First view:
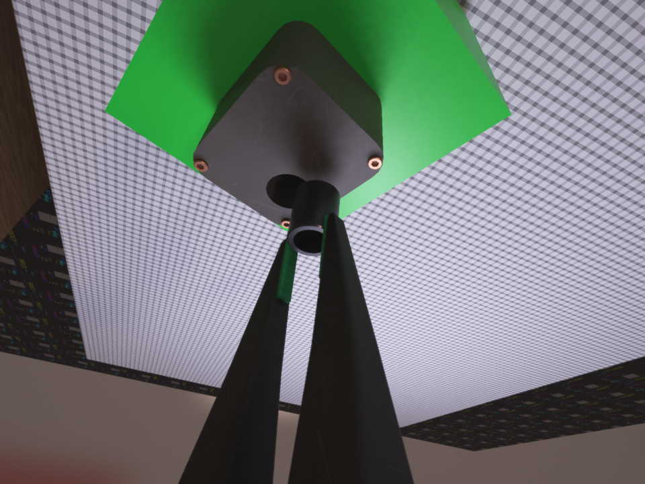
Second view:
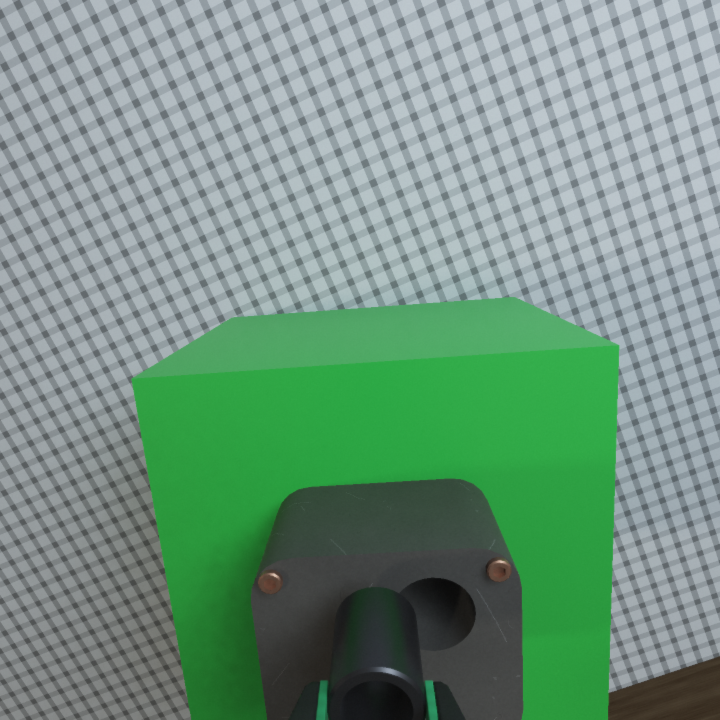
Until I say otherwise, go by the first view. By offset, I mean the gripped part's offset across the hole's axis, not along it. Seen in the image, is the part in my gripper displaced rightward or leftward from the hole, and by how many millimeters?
Rightward, 11.9 mm
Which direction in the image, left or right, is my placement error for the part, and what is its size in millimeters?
Right, 11.9 mm
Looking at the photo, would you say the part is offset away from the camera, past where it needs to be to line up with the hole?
No
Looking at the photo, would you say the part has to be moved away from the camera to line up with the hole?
Yes
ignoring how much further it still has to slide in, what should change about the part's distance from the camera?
make it farther
